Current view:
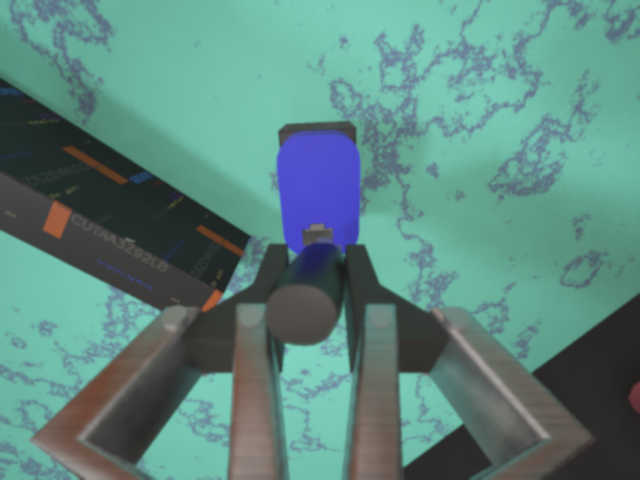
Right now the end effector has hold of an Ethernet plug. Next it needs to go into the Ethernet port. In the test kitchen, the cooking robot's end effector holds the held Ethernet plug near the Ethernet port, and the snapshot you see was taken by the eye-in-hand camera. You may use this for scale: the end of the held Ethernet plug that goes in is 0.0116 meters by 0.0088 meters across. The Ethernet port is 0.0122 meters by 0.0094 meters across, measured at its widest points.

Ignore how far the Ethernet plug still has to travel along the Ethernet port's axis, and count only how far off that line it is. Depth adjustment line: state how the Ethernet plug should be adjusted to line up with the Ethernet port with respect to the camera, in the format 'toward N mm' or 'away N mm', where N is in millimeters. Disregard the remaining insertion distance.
away 2.3 mm
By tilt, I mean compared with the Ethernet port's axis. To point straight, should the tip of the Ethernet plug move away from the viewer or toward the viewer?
toward
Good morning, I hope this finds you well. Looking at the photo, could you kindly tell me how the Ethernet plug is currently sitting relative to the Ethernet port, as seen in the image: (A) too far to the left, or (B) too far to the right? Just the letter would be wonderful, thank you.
B
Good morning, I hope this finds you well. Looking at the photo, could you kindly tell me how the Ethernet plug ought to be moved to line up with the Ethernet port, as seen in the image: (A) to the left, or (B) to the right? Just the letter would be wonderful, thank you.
A
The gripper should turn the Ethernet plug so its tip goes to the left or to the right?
So the tip goes to the left.
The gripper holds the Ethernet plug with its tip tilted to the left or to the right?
The tip is tilted to the right.
